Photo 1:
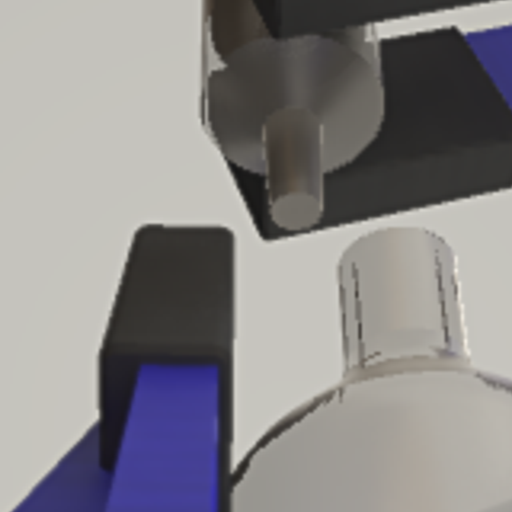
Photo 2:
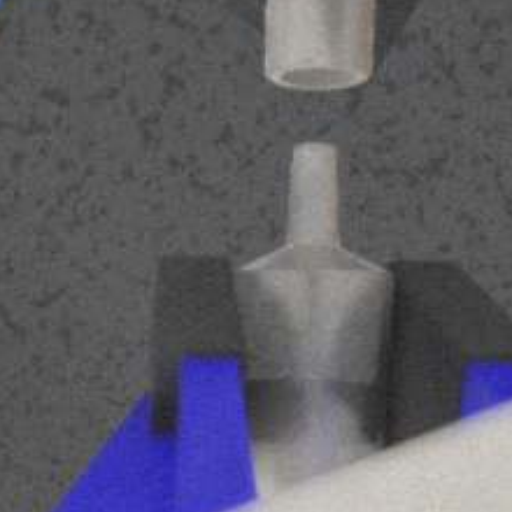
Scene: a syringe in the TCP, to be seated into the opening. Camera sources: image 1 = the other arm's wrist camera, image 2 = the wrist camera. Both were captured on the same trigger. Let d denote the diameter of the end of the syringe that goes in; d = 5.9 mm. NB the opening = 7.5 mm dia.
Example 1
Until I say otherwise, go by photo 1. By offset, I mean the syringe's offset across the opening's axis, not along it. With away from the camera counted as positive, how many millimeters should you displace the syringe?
2 mm

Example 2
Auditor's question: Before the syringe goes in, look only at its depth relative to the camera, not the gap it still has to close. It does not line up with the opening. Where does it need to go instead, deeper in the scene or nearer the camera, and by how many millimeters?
Deeper in the scene, 2 mm

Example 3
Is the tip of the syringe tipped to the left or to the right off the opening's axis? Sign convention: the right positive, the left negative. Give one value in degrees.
0
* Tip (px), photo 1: (296,211)
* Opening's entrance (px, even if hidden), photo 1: (396,264)
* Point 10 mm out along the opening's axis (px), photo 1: (388,185)
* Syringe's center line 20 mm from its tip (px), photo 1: (290,66)
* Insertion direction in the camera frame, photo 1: [0.03, 0.81, -0.58]
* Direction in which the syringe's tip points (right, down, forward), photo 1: [0.03, 0.81, -0.58]
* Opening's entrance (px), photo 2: (318,77)
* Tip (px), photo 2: (315,147)
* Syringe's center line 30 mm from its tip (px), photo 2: (307,421)
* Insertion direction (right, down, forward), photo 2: [0.02, -0.99, -0.11]
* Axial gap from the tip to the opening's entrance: 5 mm
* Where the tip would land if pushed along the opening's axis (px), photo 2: (316,98)
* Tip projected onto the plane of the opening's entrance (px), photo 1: (298,253)

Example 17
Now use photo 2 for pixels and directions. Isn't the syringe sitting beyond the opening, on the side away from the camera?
Yes

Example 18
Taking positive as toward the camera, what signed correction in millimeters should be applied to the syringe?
+9 mm
